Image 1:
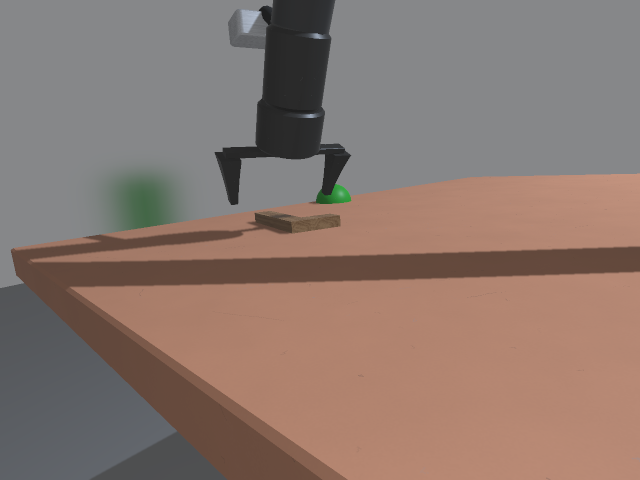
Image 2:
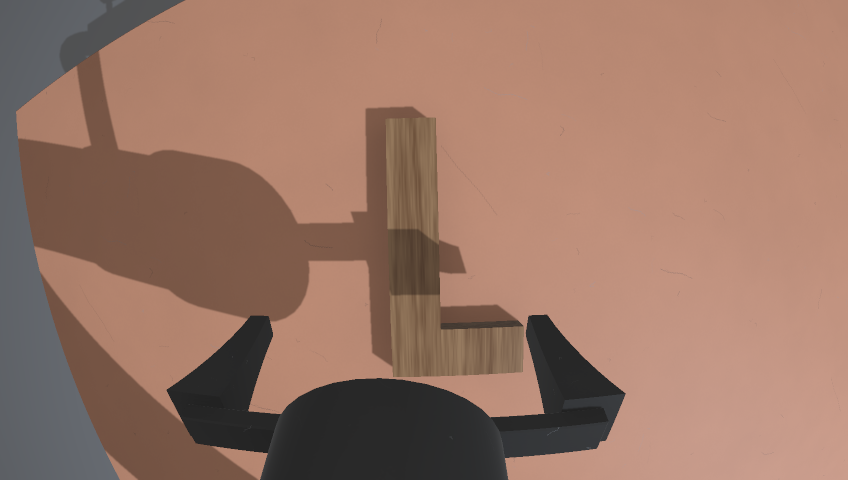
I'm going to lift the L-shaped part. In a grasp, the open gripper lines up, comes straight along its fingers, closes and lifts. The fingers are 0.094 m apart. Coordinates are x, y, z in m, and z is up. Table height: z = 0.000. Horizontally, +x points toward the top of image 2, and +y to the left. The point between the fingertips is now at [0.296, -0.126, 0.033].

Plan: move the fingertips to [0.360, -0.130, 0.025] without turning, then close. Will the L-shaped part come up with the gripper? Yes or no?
No

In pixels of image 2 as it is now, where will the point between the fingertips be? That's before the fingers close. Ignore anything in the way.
[408, 150]

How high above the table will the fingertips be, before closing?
0.025 m
